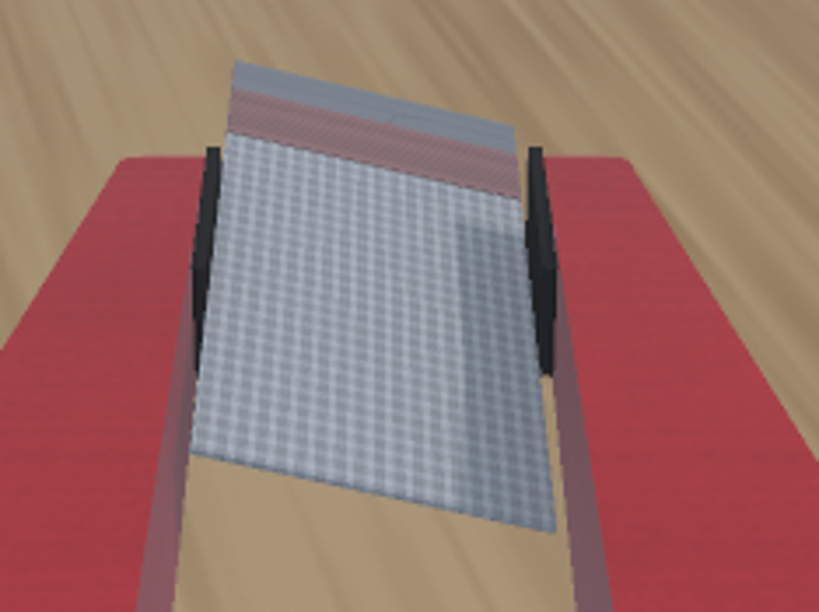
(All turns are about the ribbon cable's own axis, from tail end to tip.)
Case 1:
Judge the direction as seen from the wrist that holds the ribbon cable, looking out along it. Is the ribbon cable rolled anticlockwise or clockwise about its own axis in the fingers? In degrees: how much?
clockwise, 15 deg
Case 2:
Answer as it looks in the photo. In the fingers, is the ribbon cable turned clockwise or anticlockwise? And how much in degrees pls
clockwise, 15 deg
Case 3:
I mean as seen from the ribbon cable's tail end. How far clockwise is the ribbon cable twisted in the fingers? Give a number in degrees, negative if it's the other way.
15
